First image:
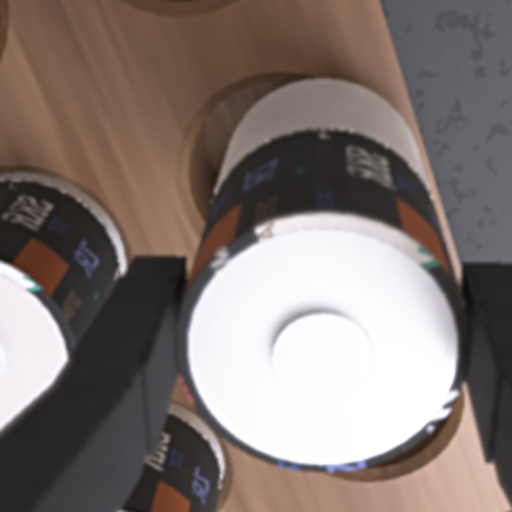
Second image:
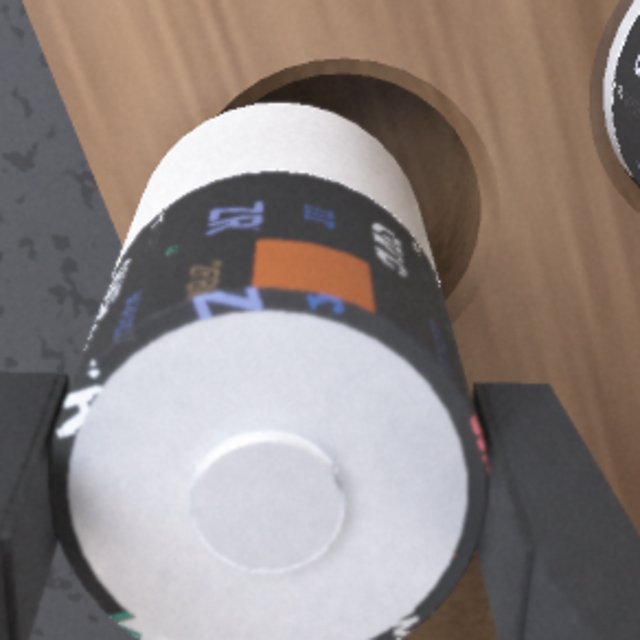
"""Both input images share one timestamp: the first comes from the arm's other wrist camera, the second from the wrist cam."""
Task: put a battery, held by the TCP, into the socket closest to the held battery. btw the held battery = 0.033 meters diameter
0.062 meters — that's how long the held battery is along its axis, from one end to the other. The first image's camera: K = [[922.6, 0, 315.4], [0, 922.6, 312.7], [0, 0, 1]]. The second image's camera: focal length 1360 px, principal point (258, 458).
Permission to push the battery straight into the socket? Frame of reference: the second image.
Not yet. Move the battery 7.0 mm right and 1.5 mm to the near side. Then guide it straight in.
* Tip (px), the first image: (322, 175)
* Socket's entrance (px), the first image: (282, 180)
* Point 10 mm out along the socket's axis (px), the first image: (279, 200)
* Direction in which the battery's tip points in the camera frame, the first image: [0.01, -0.46, 0.89]
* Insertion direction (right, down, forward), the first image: [0.01, -0.45, 0.89]
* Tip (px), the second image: (278, 247)
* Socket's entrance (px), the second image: (338, 223)
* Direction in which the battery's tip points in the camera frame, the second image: [0.03, -0.45, 0.89]
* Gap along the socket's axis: 3.2 mm
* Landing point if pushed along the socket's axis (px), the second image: (278, 238)
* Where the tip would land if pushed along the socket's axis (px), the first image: (322, 170)
